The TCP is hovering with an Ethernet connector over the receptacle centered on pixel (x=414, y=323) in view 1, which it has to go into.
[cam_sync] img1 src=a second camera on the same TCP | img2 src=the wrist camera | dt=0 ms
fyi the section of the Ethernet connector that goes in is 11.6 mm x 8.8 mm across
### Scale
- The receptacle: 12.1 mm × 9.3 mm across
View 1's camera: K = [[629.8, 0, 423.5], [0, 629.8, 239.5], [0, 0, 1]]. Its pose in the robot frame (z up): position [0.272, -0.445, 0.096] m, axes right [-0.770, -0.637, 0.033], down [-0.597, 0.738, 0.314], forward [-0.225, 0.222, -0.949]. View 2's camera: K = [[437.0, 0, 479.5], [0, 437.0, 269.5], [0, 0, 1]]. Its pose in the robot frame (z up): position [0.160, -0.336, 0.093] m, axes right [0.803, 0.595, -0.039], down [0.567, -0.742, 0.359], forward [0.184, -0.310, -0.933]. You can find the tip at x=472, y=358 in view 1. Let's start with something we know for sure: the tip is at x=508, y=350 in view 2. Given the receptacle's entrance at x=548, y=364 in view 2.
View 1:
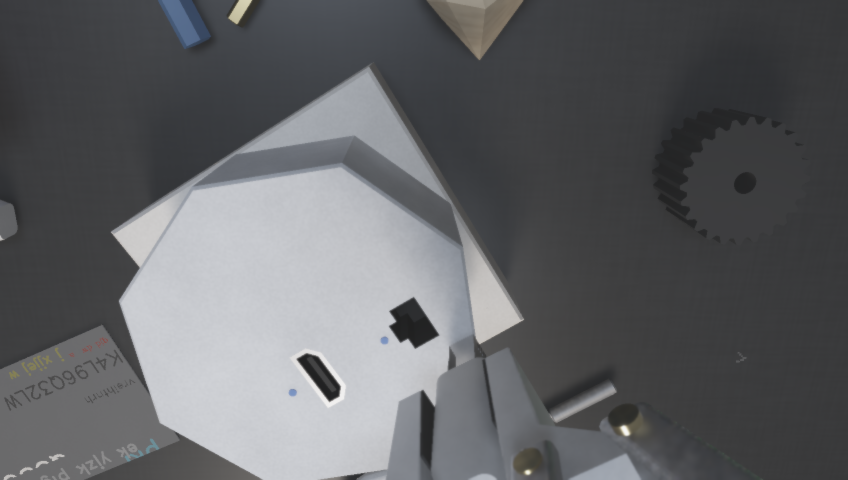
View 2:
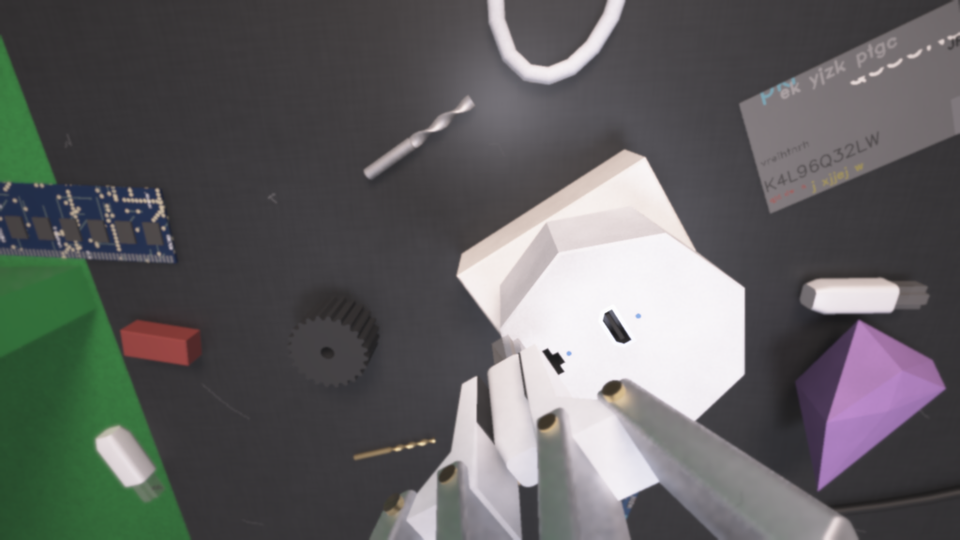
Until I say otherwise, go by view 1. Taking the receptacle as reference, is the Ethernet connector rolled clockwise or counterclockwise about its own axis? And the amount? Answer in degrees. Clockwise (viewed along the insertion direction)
1.2 degrees clockwise

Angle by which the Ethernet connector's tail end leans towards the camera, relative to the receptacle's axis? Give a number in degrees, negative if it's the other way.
+2.0

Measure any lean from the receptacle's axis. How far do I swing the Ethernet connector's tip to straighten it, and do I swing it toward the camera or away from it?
2.0°, toward the camera

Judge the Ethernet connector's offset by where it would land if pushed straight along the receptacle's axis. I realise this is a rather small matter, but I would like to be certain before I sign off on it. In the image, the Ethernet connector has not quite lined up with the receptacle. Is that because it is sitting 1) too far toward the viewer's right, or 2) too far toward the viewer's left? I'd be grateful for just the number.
1

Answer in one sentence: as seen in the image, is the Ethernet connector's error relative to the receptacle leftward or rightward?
Its error is rightward.

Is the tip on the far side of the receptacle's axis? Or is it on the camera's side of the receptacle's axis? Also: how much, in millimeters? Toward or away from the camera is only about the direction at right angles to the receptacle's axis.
10 mm to the far side

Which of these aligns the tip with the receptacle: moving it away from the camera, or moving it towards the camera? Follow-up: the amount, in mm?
10 mm towards

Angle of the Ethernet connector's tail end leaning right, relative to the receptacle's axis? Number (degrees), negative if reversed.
-4.6

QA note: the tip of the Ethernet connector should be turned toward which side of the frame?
Left
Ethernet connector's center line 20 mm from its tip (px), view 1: x=474, y=403
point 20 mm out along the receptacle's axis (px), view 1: x=416, y=364
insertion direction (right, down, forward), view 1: [-0.03, -0.31, 0.95]
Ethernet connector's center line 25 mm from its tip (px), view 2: x=517, y=396
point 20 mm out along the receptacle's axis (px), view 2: x=554, y=399
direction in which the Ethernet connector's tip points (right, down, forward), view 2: [-0.05, -0.38, 0.93]
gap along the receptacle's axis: 3 mm
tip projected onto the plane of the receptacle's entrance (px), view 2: x=508, y=345
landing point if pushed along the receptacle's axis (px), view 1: x=471, y=352
